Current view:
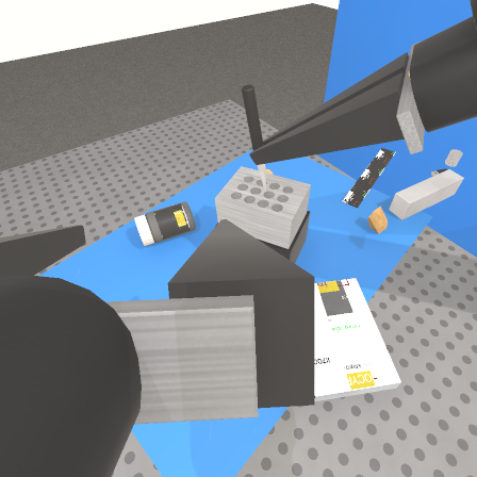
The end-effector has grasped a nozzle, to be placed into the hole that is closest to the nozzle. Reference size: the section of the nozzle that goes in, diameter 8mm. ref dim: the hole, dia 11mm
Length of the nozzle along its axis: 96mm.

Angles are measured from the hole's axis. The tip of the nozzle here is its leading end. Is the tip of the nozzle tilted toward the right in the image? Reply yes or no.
yes
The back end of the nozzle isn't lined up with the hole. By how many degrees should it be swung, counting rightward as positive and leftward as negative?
+8°
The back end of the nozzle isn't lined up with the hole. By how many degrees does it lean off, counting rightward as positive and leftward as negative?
-8°
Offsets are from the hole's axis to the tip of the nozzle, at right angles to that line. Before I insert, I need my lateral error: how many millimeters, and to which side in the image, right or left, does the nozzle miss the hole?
2.1 mm, right
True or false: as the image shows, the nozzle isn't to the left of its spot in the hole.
True
